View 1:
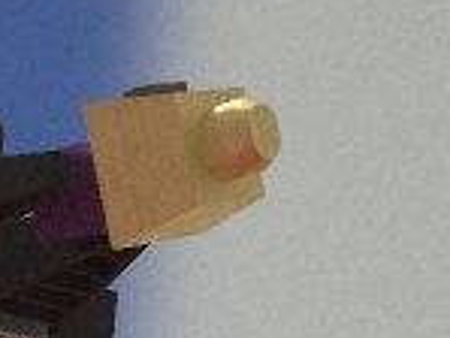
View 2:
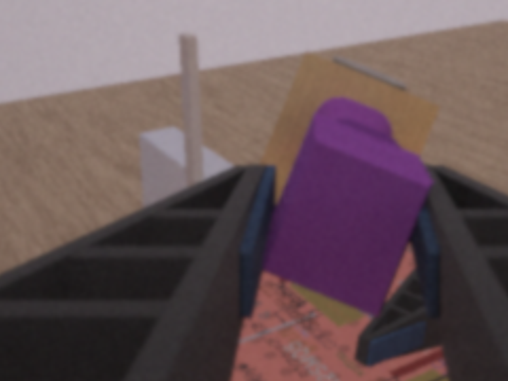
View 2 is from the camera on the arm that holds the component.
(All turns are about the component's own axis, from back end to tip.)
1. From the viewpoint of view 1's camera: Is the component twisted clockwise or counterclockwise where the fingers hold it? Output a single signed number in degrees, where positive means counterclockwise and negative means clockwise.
22
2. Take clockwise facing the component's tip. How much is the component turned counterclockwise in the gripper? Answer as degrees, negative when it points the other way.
22
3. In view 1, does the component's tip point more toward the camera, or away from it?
Toward
